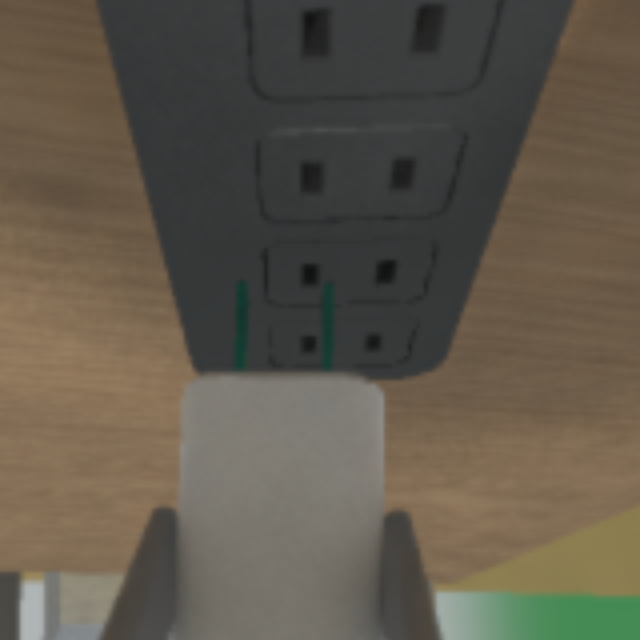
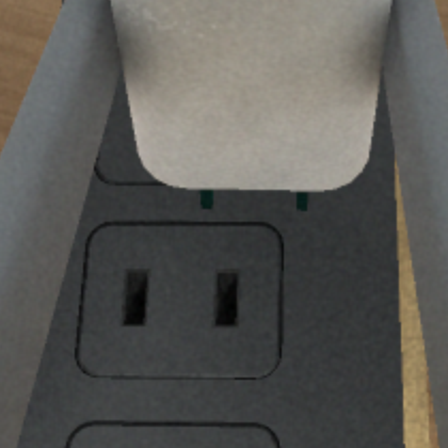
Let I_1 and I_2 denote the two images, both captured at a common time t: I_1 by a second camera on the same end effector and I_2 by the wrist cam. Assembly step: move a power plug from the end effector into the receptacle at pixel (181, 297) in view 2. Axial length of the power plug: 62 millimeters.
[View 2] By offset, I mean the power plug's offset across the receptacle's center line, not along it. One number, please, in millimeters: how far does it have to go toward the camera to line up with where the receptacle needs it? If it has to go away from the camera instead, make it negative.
+8.5 mm

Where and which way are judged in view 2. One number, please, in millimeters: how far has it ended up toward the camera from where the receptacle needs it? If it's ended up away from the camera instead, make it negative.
-8.5 mm

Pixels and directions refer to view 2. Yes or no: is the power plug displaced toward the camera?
No

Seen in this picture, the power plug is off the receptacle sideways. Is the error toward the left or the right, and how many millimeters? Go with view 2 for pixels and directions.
Toward the right, 12.9 mm

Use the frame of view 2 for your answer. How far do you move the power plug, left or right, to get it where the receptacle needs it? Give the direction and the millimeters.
12.9 mm left

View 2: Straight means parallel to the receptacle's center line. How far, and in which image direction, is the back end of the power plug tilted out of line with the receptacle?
3° to the right

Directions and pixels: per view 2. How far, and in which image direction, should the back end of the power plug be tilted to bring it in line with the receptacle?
3° to the left
